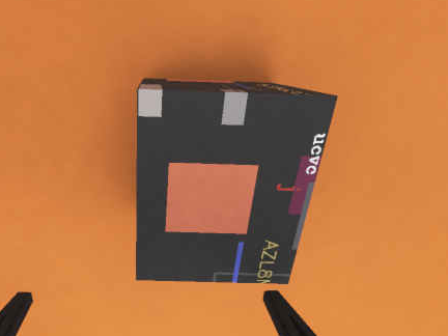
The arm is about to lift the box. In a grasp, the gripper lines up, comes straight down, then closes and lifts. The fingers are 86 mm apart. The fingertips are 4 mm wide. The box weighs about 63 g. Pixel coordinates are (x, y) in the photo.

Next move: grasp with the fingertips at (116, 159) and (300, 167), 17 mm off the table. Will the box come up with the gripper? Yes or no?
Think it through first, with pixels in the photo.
Way in: clear.
The fingers overlap it by 44 mm from their tips.
Width at the pads: 59 mm
Once gripped, the pads press on it head-on.
Weight: about 63 g
Center of mass: (210, 173), 1 mm horizontally from the middle of where it's gripped
The pads can hold that.
Answer: Yes
